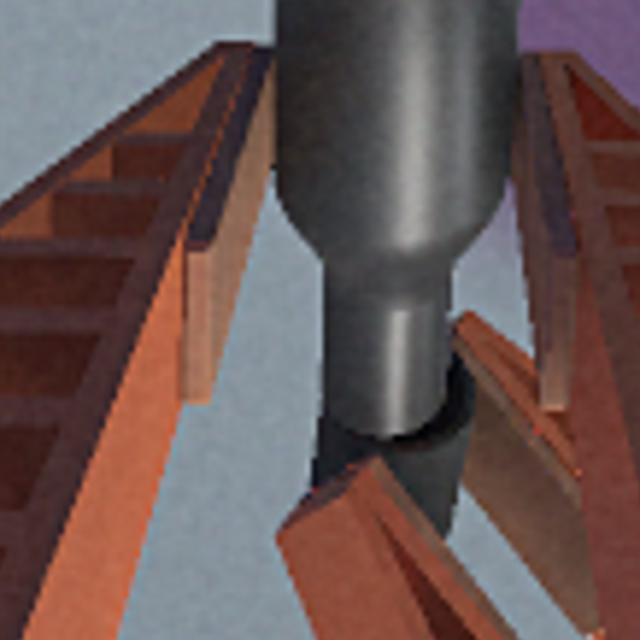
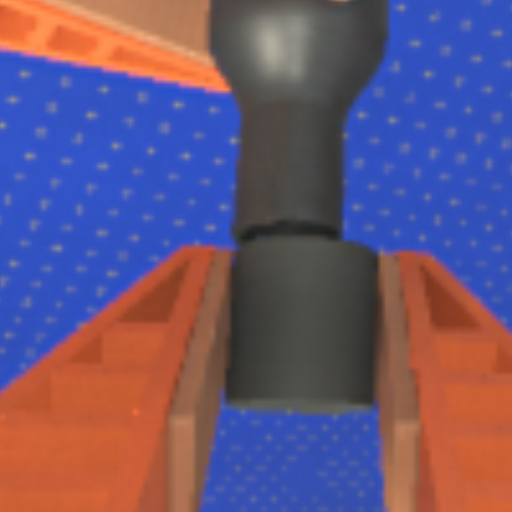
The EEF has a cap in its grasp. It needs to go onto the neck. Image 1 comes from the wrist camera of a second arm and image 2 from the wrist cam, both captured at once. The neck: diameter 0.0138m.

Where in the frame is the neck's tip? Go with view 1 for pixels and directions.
(383, 387)

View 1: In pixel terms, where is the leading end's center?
(401, 386)

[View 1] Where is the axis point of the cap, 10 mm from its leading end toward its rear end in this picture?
(389, 454)

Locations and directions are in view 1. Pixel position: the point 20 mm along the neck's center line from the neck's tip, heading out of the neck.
(378, 531)

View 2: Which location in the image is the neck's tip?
(286, 240)

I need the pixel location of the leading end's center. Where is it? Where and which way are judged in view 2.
(306, 251)

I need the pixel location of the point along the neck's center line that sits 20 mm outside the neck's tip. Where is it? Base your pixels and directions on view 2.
(277, 412)

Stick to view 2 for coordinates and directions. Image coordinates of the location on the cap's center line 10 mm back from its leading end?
(303, 337)

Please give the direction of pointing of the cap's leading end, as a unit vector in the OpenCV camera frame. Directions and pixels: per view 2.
[0.02, -0.90, 0.43]

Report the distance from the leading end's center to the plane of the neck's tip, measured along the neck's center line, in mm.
1.7

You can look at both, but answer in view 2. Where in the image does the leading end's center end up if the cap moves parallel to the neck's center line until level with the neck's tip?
(307, 238)

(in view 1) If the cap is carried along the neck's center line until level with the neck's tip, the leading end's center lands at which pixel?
(401, 374)

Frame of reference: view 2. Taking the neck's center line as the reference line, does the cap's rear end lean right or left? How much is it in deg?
0°

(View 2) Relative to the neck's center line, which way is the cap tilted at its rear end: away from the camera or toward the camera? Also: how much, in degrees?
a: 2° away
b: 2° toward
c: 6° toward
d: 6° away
d

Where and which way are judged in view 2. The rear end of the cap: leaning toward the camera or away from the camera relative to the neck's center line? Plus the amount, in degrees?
6° away
